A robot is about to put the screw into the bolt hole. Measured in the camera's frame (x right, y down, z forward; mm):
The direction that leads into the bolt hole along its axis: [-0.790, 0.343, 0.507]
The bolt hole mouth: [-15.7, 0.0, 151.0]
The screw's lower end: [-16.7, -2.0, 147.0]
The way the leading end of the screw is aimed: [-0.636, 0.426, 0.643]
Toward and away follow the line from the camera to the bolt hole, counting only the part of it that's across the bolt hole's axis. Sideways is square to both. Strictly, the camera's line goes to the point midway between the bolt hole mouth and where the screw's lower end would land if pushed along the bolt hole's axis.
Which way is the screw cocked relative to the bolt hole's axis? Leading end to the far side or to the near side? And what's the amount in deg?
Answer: 10 degrees to the far side
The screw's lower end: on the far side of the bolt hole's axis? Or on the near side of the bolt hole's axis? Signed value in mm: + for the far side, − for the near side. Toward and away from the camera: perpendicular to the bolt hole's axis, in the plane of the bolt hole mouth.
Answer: -3.3
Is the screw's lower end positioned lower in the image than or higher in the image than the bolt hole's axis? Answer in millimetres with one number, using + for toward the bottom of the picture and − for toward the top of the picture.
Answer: -2.4
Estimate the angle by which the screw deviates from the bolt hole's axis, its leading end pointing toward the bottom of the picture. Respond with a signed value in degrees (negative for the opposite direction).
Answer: 8
